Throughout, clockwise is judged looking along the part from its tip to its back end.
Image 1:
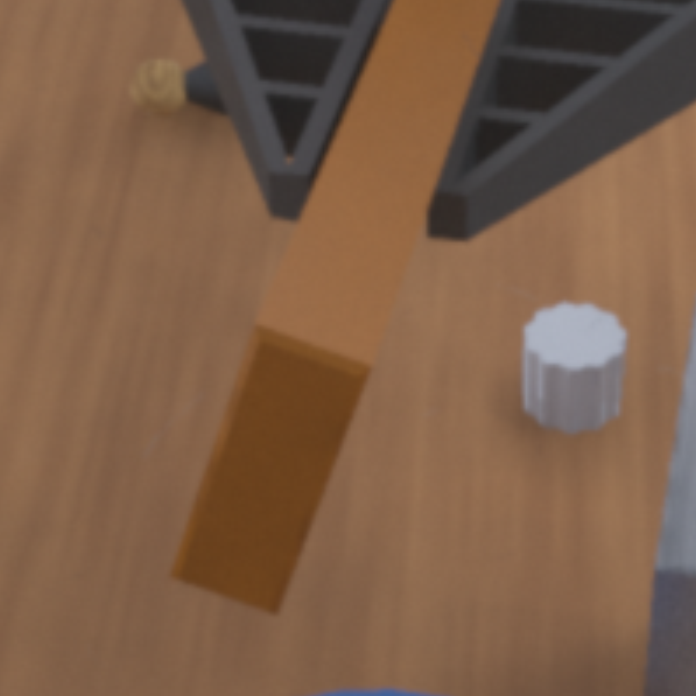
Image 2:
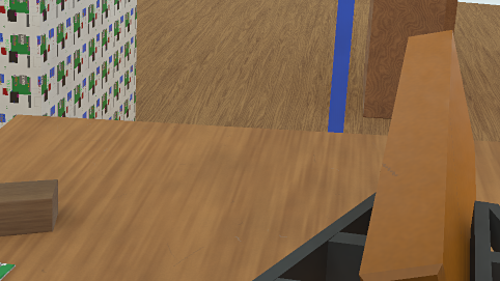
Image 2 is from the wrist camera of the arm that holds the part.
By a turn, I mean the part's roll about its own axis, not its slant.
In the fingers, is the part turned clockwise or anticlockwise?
Clockwise
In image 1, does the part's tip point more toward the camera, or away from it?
Toward
